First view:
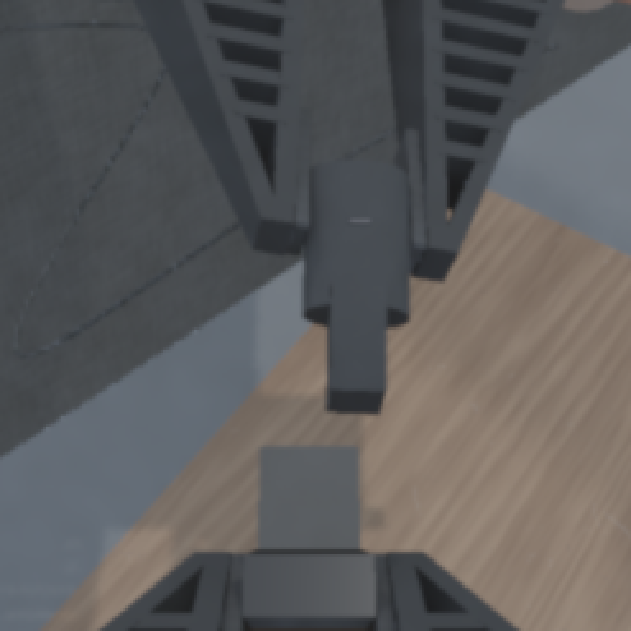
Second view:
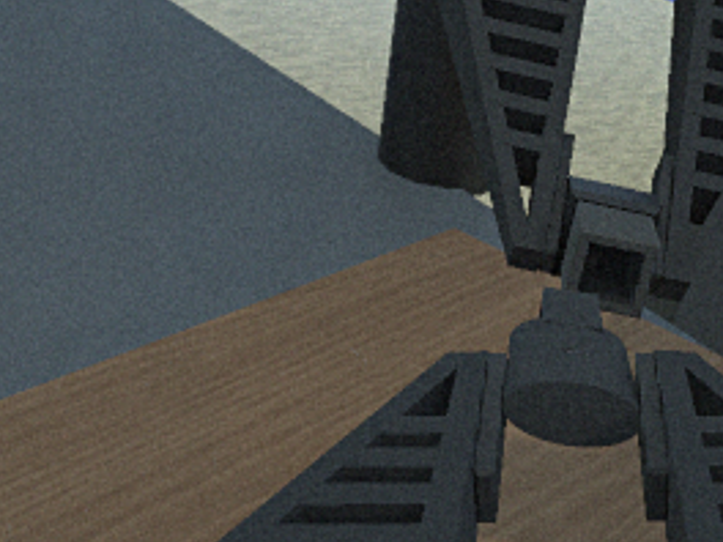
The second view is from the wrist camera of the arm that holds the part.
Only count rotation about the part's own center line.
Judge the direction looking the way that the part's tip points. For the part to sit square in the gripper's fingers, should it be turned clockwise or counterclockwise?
counterclockwise
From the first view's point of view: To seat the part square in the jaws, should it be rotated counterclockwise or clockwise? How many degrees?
clockwise, 9.9 degrees
